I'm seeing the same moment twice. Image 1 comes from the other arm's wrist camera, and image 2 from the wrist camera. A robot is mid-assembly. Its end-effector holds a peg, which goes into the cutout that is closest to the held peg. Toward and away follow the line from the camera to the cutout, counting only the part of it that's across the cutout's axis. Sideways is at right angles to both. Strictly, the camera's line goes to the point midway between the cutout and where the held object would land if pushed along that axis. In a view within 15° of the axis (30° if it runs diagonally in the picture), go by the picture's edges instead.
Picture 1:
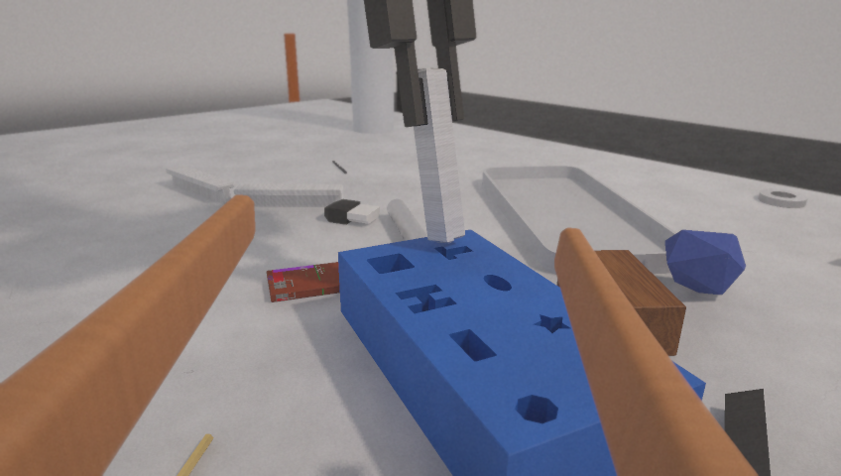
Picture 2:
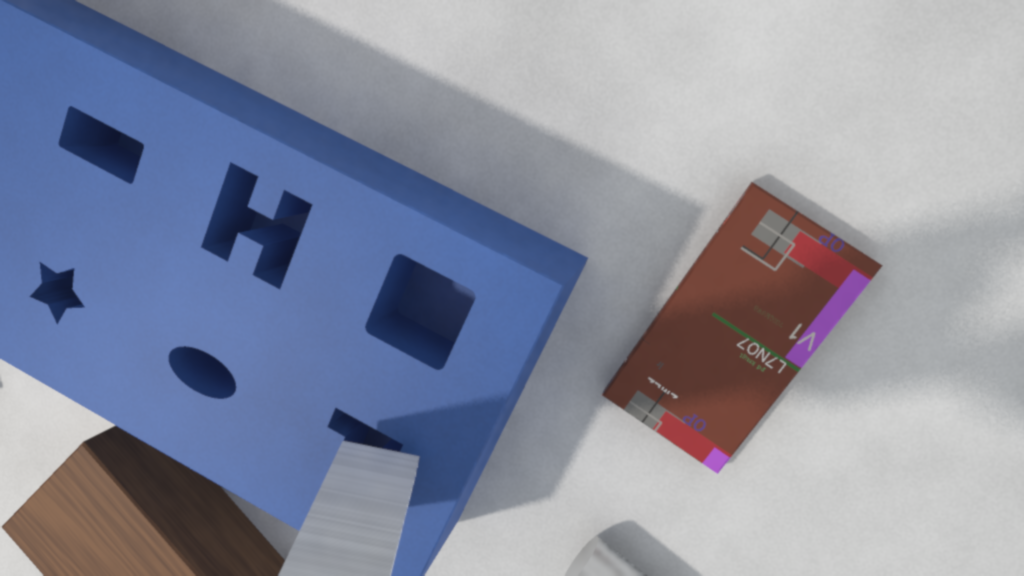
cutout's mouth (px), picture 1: (455, 251)
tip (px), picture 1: (449, 239)
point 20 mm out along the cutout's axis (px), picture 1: (456, 214)
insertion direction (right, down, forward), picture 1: [-0.01, 0.93, 0.37]
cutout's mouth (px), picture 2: (355, 457)
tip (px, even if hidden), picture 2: (375, 480)
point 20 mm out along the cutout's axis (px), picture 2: (312, 498)
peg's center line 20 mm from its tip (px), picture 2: (357, 532)
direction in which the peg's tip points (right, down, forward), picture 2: [0.00, -0.25, 0.97]
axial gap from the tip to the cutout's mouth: 3.9 mm
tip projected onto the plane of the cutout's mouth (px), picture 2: (382, 473)
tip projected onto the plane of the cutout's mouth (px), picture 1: (449, 246)
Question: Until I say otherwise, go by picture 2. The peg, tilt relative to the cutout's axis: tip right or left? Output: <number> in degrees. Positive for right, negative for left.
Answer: -12
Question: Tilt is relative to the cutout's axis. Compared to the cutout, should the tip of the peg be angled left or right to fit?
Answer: Right.
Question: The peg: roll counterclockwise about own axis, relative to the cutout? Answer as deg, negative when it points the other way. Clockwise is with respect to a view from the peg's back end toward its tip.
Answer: 12
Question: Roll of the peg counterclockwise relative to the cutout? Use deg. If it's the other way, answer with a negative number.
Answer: 12
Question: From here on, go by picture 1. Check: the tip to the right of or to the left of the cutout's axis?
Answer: left
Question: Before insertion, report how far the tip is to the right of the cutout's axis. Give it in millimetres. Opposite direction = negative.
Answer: -3.3
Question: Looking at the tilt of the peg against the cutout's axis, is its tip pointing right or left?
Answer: right
